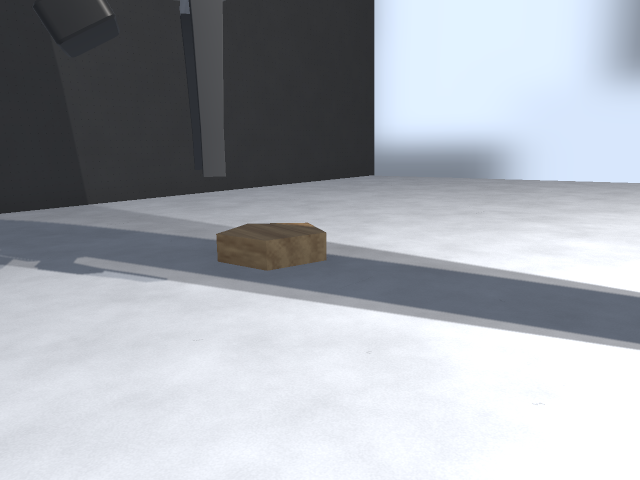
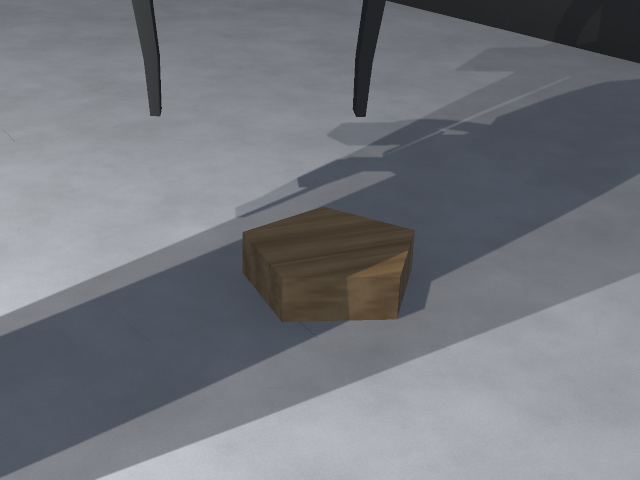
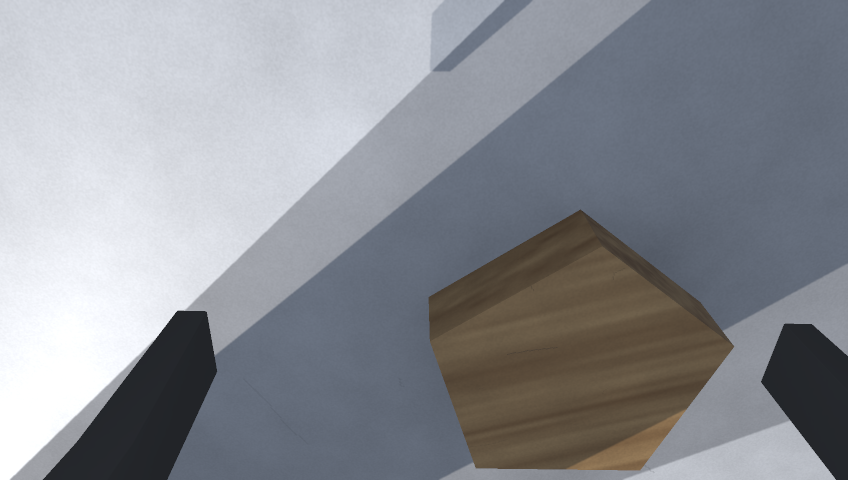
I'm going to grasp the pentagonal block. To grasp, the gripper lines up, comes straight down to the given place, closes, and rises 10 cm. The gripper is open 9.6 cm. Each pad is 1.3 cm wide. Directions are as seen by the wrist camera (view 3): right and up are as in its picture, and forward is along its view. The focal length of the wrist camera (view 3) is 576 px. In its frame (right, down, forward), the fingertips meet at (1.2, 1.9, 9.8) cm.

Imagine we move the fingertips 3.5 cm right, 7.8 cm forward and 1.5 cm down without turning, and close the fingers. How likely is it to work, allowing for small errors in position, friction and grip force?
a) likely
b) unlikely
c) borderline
a

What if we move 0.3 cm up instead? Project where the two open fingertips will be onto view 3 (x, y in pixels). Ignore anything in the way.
(212, 324) and (771, 336)

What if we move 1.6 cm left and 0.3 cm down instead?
(117, 362) and (679, 373)

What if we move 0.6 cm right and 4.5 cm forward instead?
(301, 310) and (686, 318)
